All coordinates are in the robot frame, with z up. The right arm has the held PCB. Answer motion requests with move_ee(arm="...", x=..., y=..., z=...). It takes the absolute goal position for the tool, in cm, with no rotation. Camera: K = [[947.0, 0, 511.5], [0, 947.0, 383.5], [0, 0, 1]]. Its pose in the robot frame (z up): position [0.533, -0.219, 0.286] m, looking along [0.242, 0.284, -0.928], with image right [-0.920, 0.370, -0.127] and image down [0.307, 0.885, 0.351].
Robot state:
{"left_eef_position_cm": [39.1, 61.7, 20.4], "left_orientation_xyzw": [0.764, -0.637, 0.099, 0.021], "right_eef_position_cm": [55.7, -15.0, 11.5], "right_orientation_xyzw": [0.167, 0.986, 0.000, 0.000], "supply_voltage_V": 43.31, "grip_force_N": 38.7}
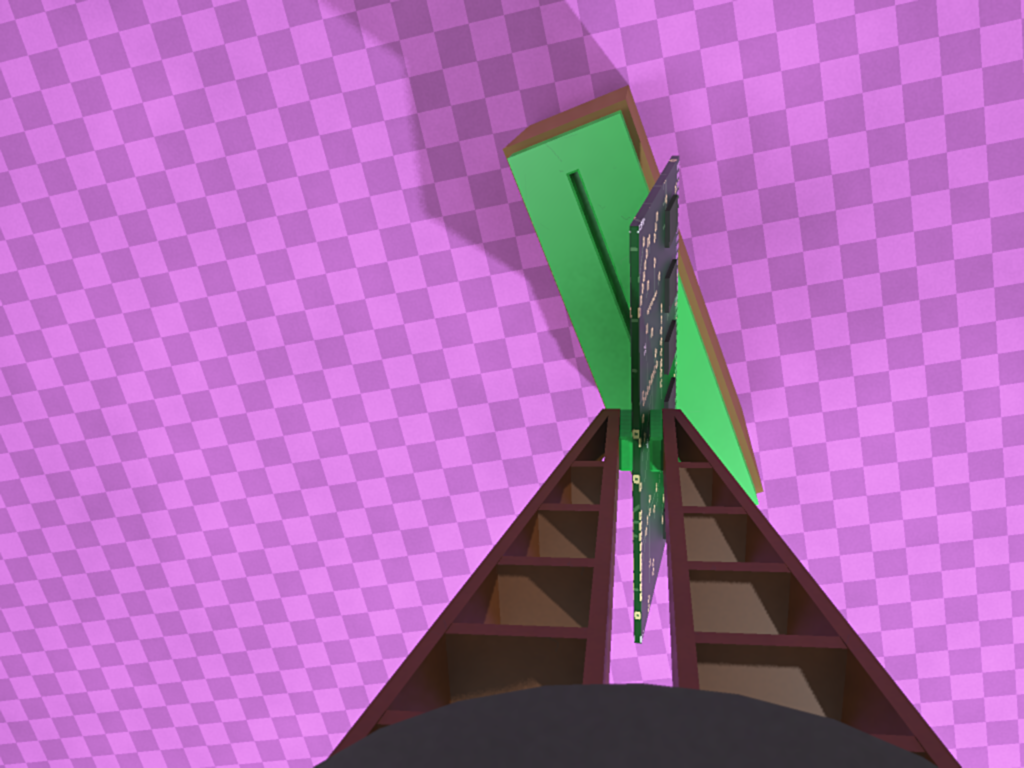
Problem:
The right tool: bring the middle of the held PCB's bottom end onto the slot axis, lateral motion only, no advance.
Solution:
move_ee(arm="right", x=56.6, y=-15.1, z=11.5)
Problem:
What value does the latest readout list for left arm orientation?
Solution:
[0.764, -0.637, 0.099, 0.021]
